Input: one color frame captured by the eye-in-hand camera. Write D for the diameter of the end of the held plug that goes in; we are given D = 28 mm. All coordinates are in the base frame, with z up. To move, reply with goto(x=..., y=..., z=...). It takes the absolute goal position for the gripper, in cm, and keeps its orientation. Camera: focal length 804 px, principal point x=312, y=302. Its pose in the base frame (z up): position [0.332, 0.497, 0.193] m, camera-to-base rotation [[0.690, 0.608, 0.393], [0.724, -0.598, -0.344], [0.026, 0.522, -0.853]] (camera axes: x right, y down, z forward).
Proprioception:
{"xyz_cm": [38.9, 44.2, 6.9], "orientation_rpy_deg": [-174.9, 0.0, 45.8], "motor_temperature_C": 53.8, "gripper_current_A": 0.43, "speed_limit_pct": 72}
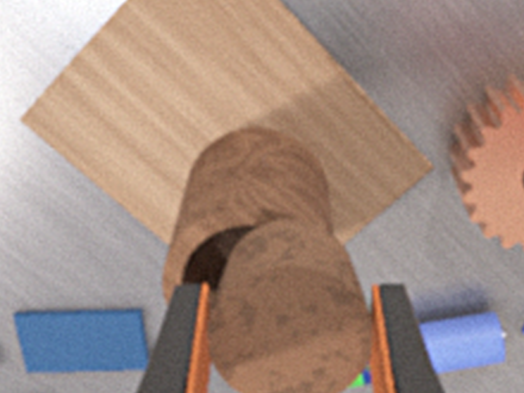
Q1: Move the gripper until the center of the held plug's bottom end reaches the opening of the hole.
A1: goto(x=38.7, y=43.3, z=6.5)

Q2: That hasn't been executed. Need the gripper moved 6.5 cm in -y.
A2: goto(x=38.9, y=37.7, z=6.9)
